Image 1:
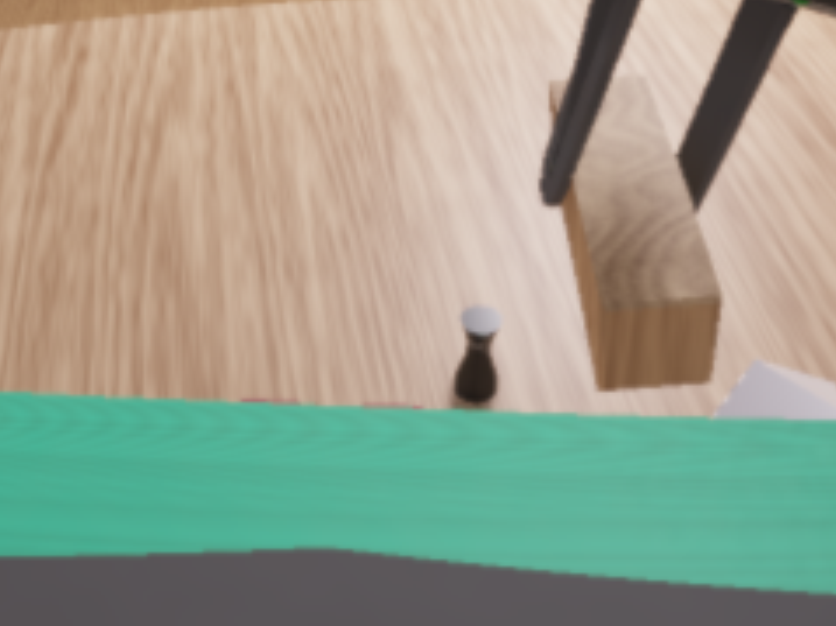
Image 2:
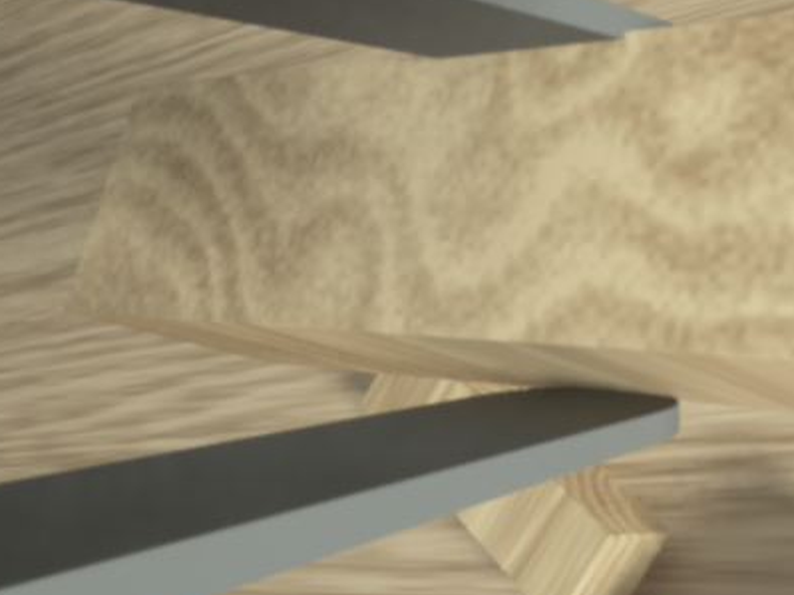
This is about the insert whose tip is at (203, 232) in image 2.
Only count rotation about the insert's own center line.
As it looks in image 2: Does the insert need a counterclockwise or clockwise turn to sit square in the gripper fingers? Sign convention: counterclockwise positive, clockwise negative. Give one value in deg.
+18
